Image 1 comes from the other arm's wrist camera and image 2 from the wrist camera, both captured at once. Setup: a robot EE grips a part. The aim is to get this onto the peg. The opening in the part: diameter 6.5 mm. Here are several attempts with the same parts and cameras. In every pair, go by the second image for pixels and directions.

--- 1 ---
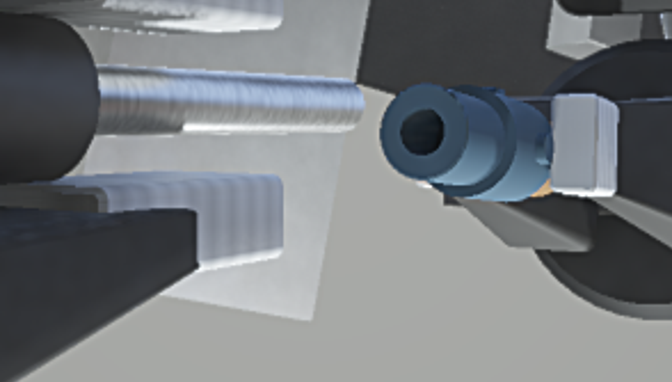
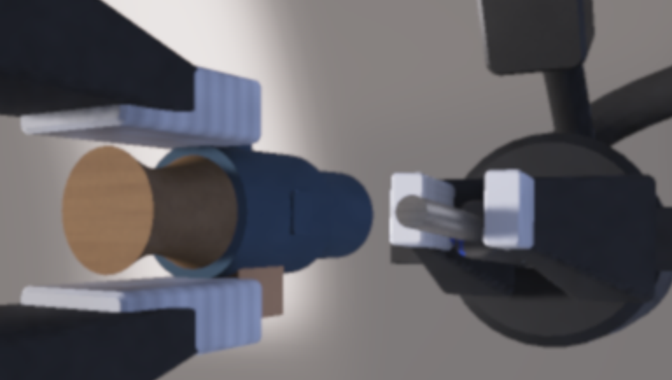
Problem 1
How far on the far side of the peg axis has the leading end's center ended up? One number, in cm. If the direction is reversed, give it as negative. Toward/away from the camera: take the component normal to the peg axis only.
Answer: +0.26
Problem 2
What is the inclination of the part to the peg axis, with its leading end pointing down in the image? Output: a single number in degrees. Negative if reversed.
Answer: -6
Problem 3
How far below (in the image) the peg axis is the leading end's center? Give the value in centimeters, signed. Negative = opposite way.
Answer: +0.35

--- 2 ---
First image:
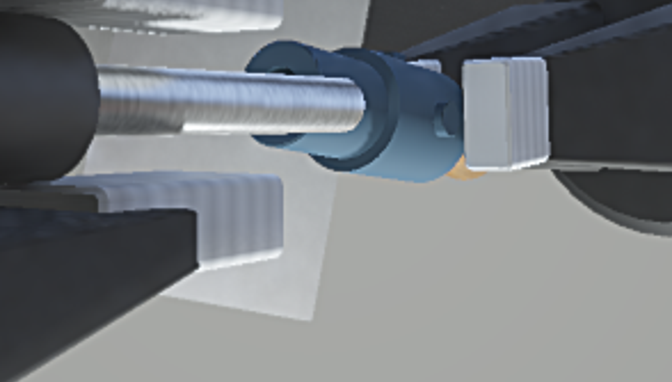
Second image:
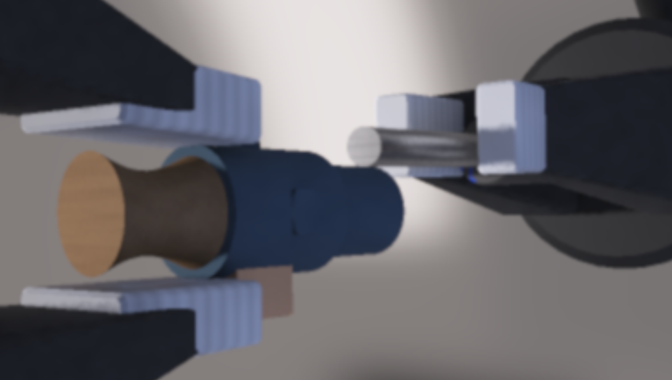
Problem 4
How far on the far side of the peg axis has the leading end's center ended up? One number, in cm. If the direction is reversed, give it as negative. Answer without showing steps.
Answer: -0.17
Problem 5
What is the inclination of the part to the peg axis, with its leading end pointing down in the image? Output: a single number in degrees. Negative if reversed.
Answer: +2
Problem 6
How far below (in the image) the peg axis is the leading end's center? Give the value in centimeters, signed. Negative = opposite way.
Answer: +0.96
